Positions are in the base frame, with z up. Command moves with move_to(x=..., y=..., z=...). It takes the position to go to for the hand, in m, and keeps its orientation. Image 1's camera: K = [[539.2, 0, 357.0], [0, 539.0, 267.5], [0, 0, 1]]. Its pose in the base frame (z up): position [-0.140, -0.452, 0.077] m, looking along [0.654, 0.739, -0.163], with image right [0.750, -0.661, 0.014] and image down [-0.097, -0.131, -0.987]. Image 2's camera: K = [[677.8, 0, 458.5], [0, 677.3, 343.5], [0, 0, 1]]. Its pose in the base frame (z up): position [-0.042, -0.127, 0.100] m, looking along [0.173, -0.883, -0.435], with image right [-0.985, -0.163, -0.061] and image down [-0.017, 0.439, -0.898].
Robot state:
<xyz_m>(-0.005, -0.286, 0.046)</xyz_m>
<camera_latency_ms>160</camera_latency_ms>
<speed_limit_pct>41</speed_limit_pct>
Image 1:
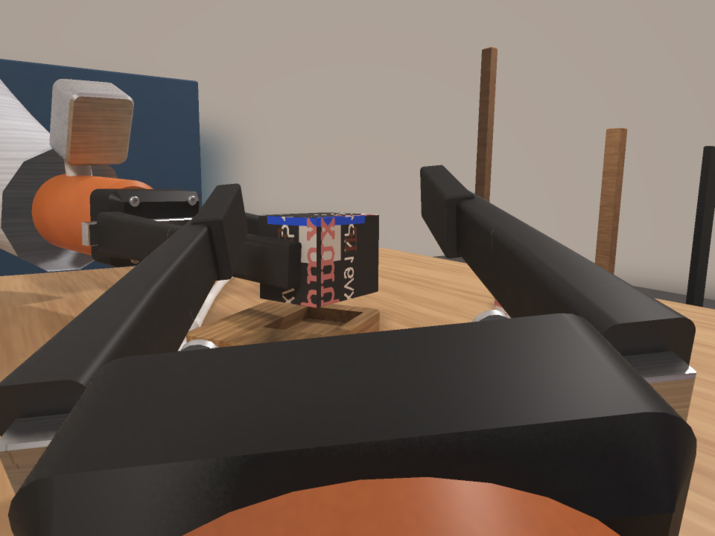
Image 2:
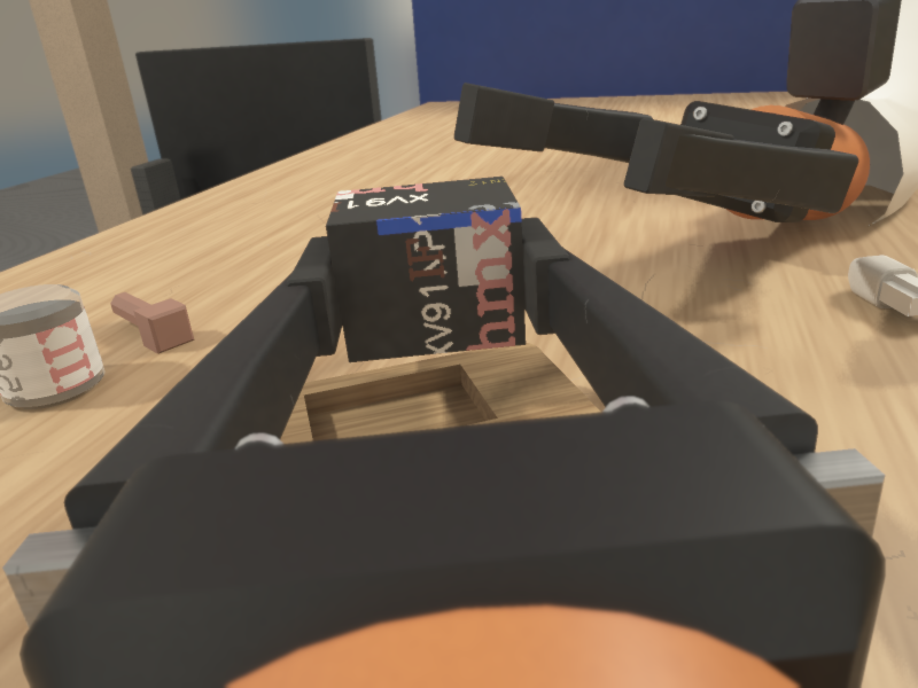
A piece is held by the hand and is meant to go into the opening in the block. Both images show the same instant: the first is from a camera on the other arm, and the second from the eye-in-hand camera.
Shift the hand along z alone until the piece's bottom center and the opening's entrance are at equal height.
move_to(x=-0.005, y=-0.286, z=0.031)

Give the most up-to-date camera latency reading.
160 ms
